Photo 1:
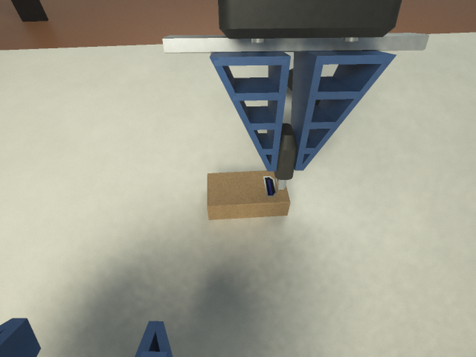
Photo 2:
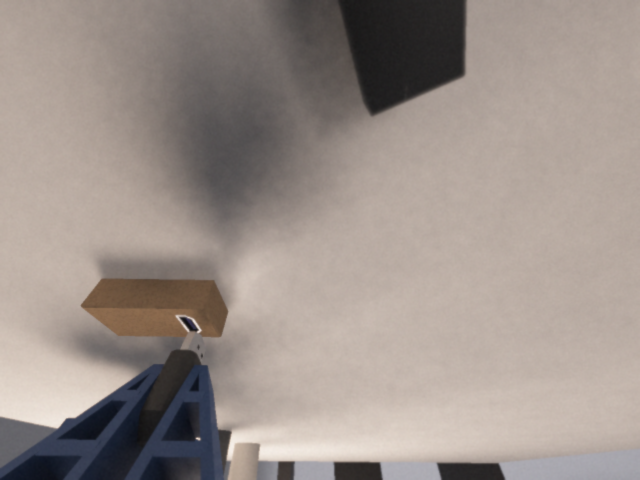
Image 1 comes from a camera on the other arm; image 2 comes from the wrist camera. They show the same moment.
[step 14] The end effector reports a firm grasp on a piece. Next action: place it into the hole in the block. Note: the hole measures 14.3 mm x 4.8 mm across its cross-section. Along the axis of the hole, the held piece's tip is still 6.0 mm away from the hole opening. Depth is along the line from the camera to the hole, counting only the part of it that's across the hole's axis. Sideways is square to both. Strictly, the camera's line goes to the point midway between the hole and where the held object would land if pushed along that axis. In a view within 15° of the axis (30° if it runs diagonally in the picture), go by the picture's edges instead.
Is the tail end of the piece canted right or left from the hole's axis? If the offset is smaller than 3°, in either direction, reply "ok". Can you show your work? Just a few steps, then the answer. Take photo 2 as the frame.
Tip at (198, 341)
10 mm back along its center line: (188, 366)
If it were straight, that would be at (189, 367)
The difference has a component of 2.0 px left
At about 2.83 px/mm, that's 2.0 / 2.83 = 0.7 mm
Its tail end leans asin(0.7 / 10) = 4° that way, so its tip points right
Answer: left

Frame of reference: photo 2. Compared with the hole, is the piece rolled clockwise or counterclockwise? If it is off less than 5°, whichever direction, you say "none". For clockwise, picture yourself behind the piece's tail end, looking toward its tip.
none

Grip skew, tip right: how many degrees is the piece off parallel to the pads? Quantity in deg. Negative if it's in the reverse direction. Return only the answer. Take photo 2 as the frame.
0

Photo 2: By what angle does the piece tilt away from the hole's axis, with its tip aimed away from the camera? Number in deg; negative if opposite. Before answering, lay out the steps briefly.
If it were straight, the piece would be seen about 70° from end-on
It's seen about 61° from end-on
Its tail end leans 70 - 61 = 9° toward the camera, so its tip points away from the camera
Answer: 9

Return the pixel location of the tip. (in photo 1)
(280, 182)

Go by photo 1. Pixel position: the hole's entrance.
(270, 186)

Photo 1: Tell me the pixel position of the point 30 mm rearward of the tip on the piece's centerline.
(285, 136)

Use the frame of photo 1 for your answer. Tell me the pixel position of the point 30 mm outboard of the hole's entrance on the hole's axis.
(275, 148)

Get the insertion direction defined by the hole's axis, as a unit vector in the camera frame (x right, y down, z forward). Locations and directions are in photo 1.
[0.00, 0.66, 0.75]

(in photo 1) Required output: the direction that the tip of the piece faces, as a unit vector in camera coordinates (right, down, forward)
[0.01, 0.78, 0.62]

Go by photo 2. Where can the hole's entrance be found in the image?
(190, 324)

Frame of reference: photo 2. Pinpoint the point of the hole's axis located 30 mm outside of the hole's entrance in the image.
(156, 411)

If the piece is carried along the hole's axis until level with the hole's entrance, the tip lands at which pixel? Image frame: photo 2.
(203, 327)

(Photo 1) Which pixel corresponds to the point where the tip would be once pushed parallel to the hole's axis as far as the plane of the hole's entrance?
(279, 188)
